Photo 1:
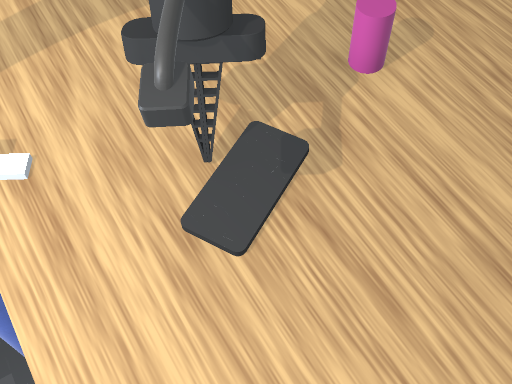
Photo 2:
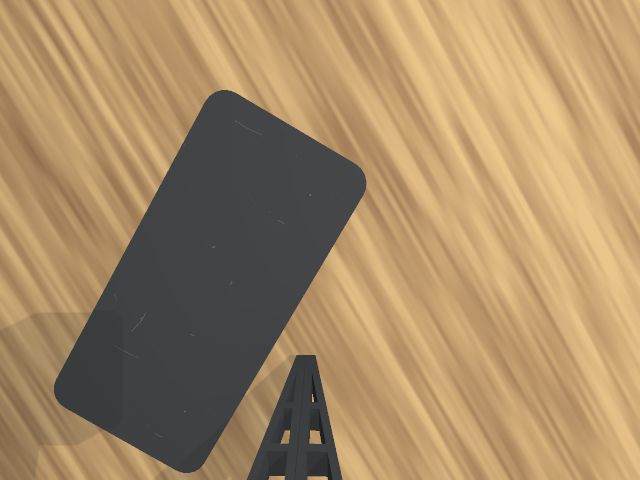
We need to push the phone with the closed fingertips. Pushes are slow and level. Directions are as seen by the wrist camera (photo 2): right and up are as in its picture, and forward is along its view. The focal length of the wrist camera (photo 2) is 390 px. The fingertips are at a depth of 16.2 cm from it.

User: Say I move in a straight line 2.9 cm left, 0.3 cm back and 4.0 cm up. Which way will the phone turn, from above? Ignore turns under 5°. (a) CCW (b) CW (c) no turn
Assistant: a

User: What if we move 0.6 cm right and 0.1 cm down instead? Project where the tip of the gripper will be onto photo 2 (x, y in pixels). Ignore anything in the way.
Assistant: [320, 368]
